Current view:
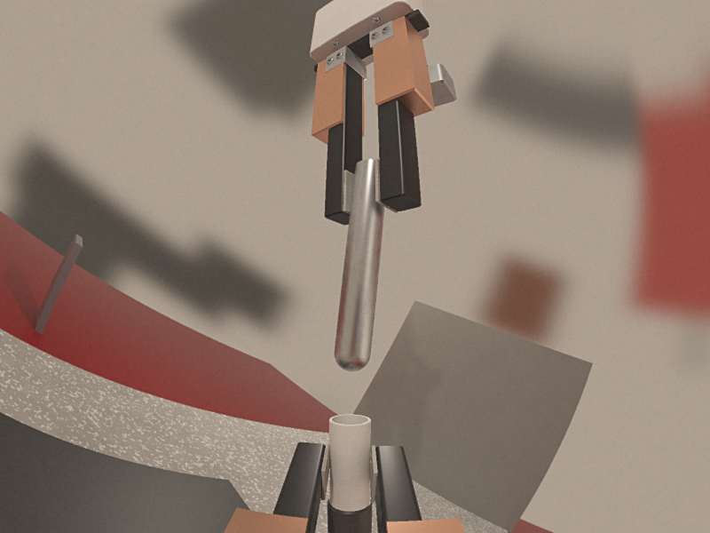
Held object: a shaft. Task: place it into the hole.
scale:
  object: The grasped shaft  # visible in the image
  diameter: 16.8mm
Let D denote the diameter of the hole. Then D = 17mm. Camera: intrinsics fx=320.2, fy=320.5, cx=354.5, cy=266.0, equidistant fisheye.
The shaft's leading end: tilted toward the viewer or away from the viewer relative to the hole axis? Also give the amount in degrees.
2 deg away
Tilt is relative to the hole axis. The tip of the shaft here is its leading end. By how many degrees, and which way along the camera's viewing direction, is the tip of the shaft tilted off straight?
2° away from the camera
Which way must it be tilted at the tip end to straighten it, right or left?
right
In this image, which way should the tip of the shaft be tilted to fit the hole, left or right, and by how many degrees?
Right, 6 degrees
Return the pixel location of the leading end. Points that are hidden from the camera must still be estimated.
(350, 371)
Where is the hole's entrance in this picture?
(350, 419)
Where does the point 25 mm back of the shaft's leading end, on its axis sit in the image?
(356, 317)
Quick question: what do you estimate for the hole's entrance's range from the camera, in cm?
15.4 cm
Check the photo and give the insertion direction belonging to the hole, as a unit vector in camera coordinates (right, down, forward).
[-0.01, 0.98, -0.20]
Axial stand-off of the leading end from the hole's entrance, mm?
23.5 mm
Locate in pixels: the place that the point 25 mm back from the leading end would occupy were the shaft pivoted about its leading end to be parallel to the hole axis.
(350, 317)
